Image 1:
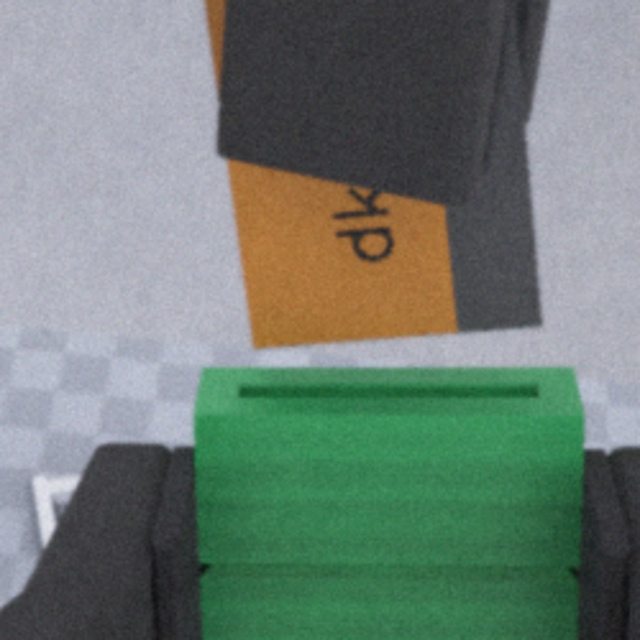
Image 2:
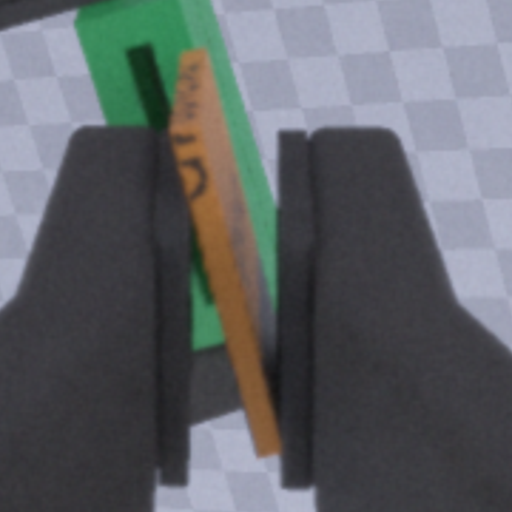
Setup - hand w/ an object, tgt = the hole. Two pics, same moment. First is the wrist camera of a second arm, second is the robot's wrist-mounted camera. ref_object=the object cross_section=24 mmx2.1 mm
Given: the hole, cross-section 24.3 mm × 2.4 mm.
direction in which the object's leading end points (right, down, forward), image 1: [0.14, 0.94, 0.32]
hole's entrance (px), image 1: (386, 390)
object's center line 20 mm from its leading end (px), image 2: (228, 248)
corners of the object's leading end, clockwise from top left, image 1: (255, 341), (541, 318), (542, 327), (253, 350)

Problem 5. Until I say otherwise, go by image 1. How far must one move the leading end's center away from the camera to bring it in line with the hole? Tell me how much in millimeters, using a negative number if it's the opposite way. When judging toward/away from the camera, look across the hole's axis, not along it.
-4

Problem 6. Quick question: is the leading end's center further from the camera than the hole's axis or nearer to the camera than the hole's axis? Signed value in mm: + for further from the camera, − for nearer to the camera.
4
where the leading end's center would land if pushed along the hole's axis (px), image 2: (229, 173)
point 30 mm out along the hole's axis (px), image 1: (385, 35)
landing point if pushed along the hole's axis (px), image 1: (396, 368)

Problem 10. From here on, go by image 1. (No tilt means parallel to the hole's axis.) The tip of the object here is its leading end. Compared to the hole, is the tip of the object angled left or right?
Right.
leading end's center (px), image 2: (229, 185)
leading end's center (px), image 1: (396, 334)

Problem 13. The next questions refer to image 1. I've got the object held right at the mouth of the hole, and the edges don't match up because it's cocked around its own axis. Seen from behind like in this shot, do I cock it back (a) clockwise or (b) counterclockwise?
b
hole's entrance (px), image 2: (179, 177)

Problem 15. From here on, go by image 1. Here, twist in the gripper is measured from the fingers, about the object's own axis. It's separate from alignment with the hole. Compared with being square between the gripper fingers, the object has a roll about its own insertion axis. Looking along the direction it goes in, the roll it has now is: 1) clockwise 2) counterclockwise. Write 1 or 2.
2

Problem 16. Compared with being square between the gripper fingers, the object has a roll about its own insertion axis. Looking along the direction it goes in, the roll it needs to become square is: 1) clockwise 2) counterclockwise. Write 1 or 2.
1
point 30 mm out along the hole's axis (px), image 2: (168, 316)

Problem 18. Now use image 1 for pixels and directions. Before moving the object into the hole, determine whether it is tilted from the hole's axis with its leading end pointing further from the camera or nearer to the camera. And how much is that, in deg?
2° nearer
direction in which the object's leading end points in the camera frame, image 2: [0.09, -0.11, 0.99]

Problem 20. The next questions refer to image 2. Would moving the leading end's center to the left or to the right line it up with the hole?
left

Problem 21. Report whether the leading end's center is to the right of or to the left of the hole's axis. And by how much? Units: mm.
4 mm right

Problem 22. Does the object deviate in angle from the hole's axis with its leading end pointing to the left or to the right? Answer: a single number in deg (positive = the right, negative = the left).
0
